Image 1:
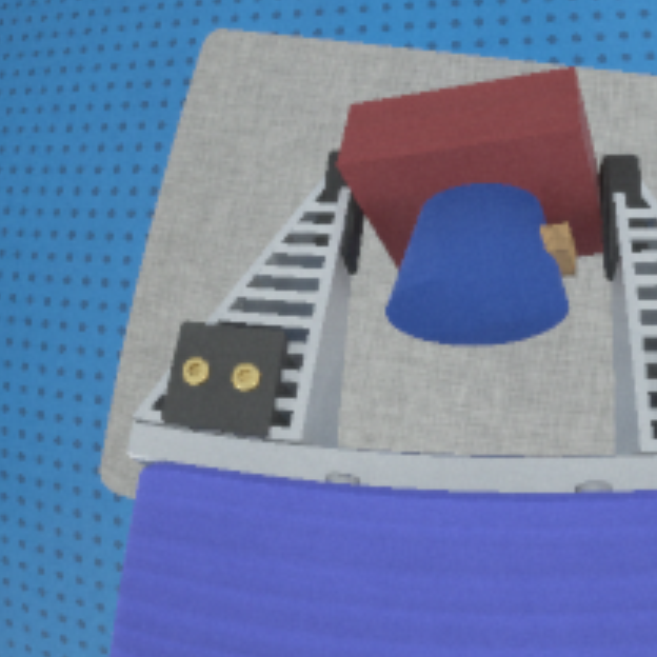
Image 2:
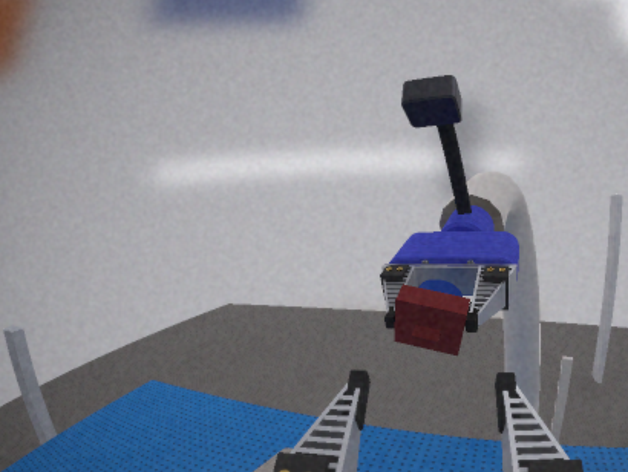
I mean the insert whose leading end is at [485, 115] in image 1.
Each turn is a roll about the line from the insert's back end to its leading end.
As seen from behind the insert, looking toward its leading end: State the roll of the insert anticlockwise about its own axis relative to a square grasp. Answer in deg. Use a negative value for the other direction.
13.6
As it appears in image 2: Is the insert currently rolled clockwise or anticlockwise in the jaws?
Clockwise
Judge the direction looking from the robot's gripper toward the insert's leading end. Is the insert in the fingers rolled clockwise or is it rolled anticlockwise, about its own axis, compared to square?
Anticlockwise
